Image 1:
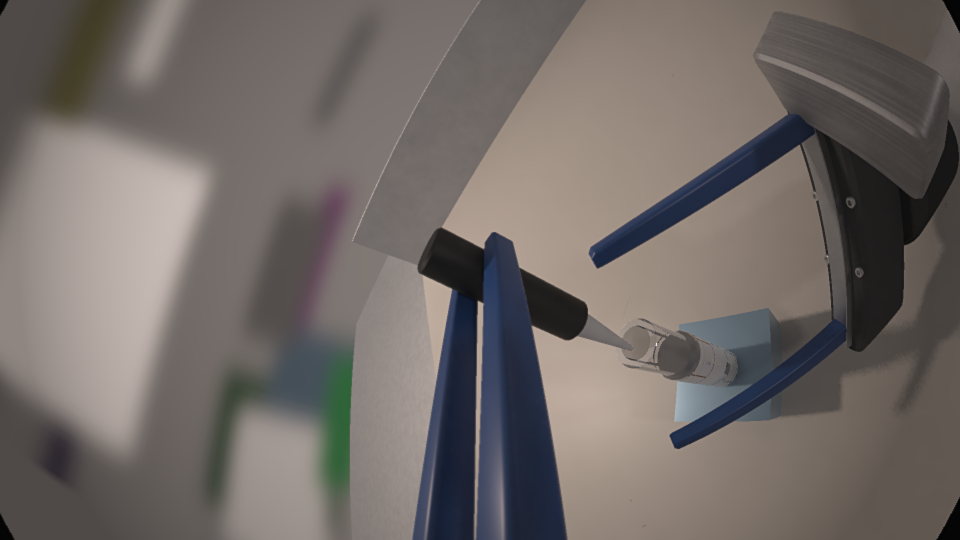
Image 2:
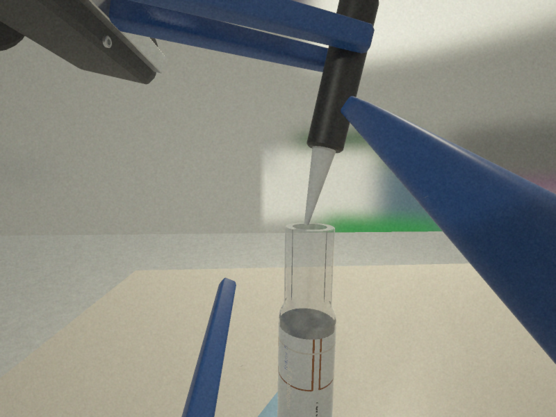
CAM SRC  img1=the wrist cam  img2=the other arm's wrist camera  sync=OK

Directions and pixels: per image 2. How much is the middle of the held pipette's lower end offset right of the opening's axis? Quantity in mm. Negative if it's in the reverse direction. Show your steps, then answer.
Tip at (306, 224), opening at (309, 226)
Gap along the axis ≈ 0.4 mm
Pushed straight in, it lands at (306, 225)
Its miss has a component of 3.5 px left
Scale that way ≈ 2.27 px/mm
Offset = 3.5 / 2.27 = 1.5 mm
Answer: -1.5

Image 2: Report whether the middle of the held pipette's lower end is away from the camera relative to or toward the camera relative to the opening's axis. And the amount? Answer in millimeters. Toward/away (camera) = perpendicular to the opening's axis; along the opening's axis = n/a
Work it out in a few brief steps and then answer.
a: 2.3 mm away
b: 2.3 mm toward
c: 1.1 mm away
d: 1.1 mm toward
Image 2: tip at (306, 224), opening at (309, 226)
Image 1: tip at (631, 348), opening at (635, 343)
Let g be the gap along the axis, d the offset away from image 2's camera, and s the offset to the right in image 2
s ≈ -1.5 mm
In image 2 it looks 0.8 mm out along the axis: 0.98 g + 0.18 d = 0.8
In image 1 it looks 2.7 mm across the axis (down is positive): 0.7 d - 0.72 s = 2.7
Solving: g = 0.4 mm, d = 2.3 mm
Answer: a

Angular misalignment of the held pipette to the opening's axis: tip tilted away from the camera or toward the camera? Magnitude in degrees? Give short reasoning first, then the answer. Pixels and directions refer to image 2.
If it were straight, the held pipette would be seen about 80° from end-on
It's seen about 83° from end-on
Its back end leans 83 - 80 = 3° away from the camera, so its tip points toward the camera
Answer: toward, 3°

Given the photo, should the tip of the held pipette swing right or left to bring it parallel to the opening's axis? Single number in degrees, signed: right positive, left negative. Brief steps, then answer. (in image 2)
Tip at (306, 224)
50 mm back along its center line: (333, 111)
If it were straight, that would be at (309, 108)
The difference has a component of 24.1 px right
At about 2.39 px/mm, that's 24.1 / 2.39 = 10.1 mm
Its back end leans asin(10.1 / 50) = 12° that way, so its tip points left
Answer: 12
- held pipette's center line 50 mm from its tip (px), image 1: (541, 304)
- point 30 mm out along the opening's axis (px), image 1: (592, 329)
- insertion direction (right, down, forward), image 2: [-0.01, 0.99, 0.13]
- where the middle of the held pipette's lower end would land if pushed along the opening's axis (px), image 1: (632, 348)
